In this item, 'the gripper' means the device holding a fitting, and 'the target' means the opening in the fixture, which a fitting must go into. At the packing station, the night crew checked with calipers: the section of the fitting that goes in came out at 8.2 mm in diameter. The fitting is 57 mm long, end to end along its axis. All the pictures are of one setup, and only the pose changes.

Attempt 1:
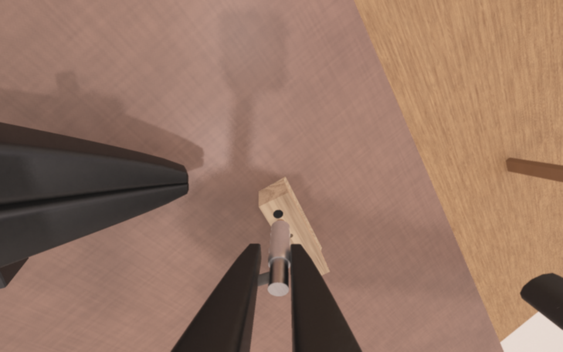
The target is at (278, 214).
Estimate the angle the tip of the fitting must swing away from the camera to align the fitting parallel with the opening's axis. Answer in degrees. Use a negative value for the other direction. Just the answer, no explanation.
3.1
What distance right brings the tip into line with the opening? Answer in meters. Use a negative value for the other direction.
-0.0007
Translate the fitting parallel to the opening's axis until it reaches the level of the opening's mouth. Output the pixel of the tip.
(279, 214)

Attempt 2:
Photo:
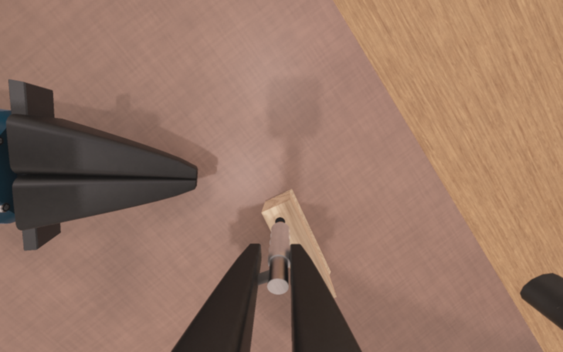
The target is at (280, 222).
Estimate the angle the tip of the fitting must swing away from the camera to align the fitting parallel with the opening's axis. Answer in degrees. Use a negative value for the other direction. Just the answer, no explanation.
10.0
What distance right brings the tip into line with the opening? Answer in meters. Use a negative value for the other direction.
-0.0007
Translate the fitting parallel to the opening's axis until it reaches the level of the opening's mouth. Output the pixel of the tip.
(280, 220)

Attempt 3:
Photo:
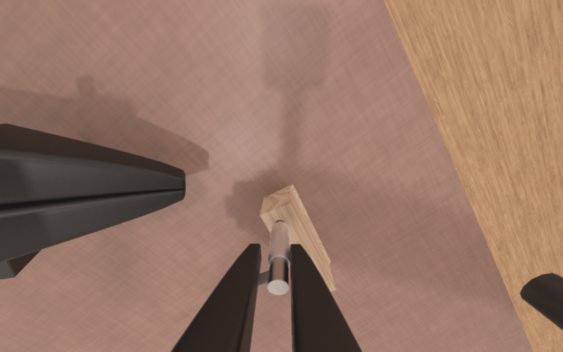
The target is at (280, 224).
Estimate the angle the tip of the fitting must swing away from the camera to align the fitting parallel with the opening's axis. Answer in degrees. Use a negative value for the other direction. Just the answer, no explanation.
0.2
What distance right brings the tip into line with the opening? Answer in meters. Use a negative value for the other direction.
-0.0005
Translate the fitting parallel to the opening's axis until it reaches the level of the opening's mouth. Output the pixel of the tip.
(280, 224)

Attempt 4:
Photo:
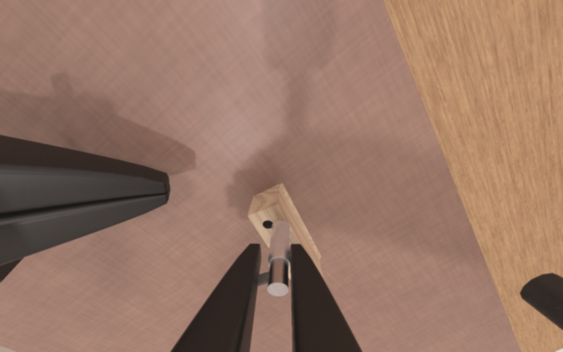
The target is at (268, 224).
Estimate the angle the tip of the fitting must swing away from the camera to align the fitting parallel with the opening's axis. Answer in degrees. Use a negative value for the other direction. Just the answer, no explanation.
0.2
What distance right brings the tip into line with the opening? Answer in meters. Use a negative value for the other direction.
-0.0108
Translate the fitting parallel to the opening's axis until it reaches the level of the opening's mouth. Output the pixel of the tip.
(281, 222)

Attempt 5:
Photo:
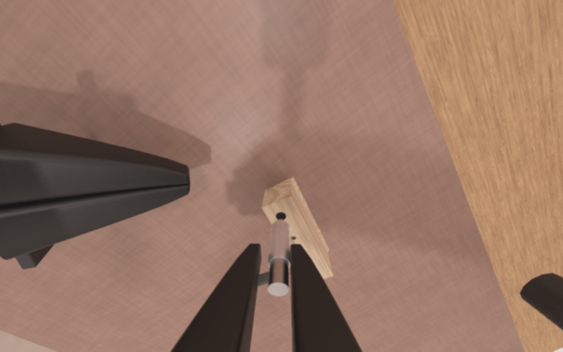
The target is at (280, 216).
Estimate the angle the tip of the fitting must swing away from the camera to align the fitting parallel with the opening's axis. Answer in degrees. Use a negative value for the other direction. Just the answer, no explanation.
0.0
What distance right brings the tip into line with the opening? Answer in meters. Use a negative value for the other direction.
0.0000
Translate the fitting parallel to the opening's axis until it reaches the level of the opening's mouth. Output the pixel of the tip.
(280, 216)
